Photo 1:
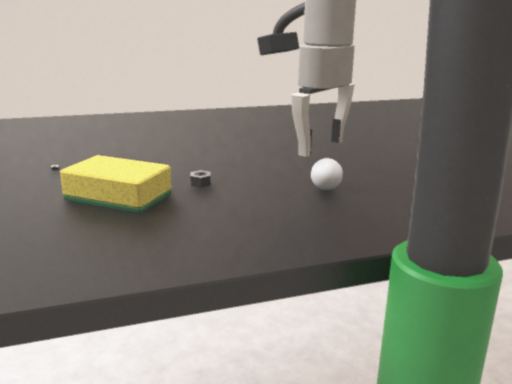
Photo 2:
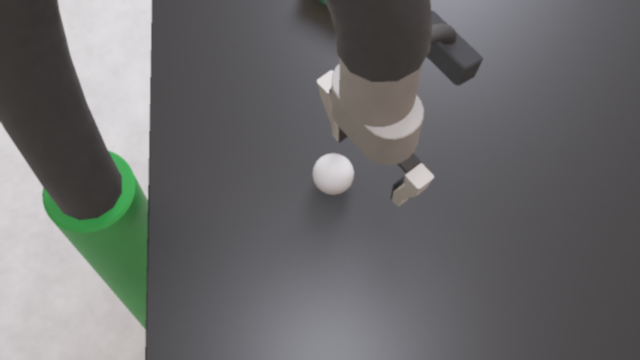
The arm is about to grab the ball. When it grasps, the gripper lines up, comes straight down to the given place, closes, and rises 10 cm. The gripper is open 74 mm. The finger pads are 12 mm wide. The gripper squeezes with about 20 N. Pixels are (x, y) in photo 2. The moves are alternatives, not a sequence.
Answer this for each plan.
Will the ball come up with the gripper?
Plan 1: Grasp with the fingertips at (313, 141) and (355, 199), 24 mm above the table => Yes.
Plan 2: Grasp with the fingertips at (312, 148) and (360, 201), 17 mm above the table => Yes.
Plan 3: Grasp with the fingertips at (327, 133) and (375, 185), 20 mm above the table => No.
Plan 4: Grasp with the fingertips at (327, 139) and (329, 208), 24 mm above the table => Yes.
